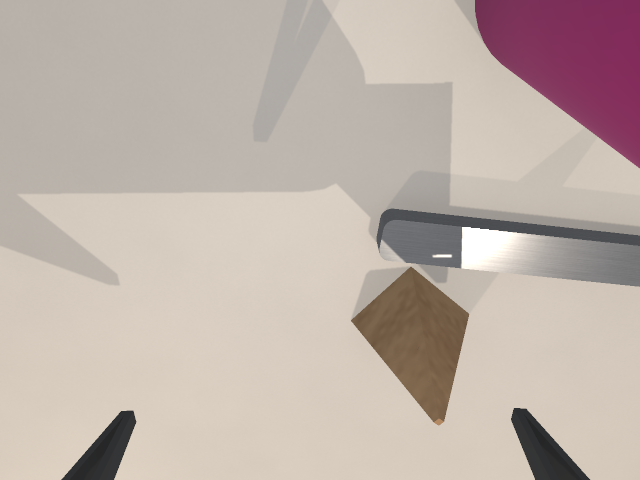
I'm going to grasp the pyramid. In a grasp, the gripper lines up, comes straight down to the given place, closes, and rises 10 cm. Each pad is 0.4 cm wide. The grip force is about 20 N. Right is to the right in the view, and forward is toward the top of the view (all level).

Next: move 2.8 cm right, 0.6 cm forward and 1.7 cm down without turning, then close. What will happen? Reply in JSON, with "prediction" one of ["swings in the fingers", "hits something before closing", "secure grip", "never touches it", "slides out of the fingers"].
{"prediction": "slides out of the fingers"}

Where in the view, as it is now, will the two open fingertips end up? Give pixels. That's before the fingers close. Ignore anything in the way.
(247, 354) and (591, 352)

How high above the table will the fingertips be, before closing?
2.5 cm

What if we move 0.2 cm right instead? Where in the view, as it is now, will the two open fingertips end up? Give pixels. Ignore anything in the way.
(140, 416) and (518, 414)

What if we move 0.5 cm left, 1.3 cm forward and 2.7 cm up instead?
(52, 478) and (549, 475)

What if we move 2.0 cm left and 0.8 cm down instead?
(72, 394) and (429, 391)

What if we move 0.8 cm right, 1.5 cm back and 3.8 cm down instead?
(204, 361) and (489, 359)
